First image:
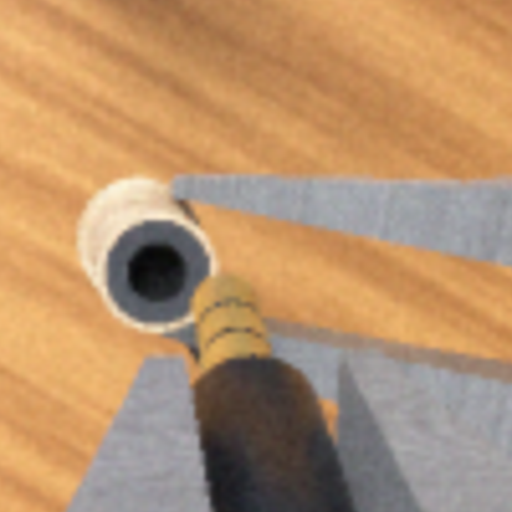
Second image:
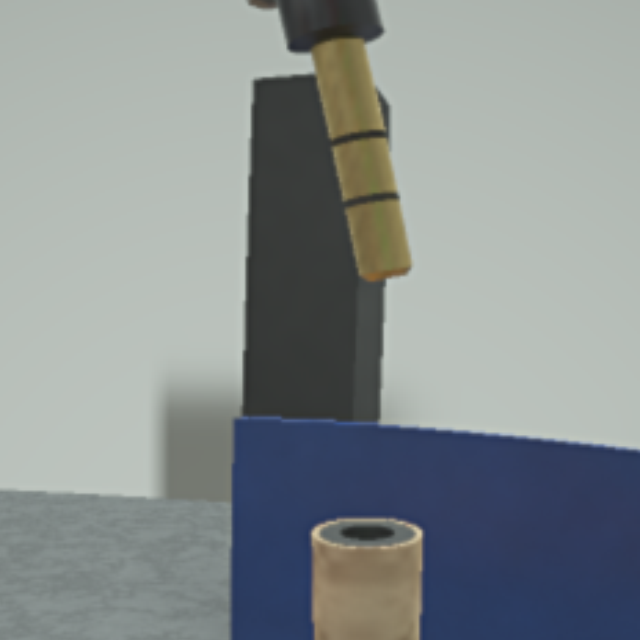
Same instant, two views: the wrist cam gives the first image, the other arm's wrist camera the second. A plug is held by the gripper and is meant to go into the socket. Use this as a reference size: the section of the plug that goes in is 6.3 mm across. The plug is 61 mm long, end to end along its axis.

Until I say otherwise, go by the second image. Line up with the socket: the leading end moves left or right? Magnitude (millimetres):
2.6 mm left

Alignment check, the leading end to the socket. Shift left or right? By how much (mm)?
2.6 mm left

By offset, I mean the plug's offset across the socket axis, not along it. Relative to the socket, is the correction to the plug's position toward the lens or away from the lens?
Away from the lens

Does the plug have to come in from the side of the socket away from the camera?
No

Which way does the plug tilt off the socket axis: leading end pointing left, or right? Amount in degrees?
10 degrees right

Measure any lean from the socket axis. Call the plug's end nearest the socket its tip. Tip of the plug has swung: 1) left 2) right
2
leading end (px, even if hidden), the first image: (224, 301)
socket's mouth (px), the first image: (157, 272)
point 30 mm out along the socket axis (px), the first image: (180, 312)
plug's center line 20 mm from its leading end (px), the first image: (241, 375)
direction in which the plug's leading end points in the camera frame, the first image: [0.00, -0.29, 0.96]
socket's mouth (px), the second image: (367, 532)
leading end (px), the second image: (387, 278)
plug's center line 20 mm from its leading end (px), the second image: (353, 116)
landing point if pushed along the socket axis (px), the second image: (387, 540)
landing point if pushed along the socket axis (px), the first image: (191, 259)

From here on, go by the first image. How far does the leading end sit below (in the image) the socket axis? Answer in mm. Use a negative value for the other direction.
-1.5

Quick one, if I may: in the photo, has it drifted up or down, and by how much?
Up, 1.5 mm

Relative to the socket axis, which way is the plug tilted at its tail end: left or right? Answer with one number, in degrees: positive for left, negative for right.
2

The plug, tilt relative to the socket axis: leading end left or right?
right
